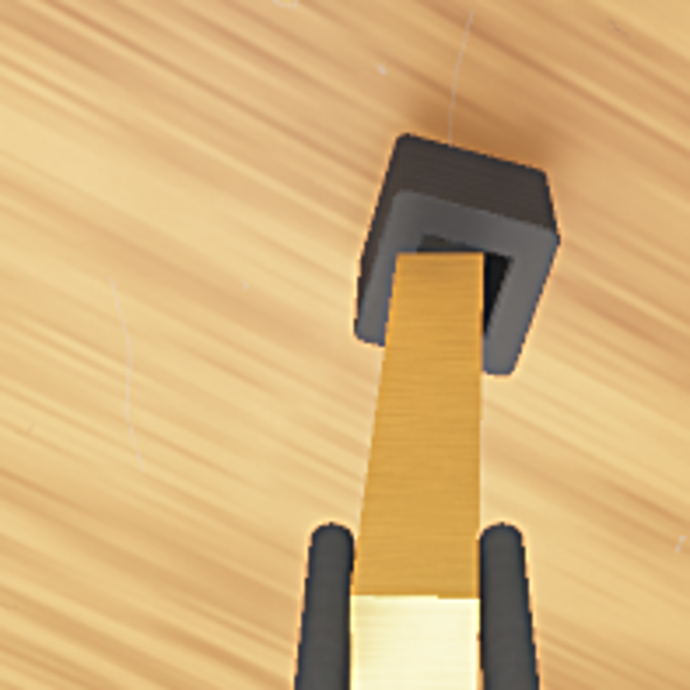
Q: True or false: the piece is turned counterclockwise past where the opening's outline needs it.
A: True
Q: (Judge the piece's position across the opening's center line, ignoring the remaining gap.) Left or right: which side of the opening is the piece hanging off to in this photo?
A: left
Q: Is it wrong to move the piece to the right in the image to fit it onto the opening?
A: No
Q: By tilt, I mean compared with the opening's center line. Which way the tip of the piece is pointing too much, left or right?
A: It points too much to the right.
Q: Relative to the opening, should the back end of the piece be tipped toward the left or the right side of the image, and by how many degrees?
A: Toward the right side, 2.5 degrees
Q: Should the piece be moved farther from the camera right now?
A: Yes
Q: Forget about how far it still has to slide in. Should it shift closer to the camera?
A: No
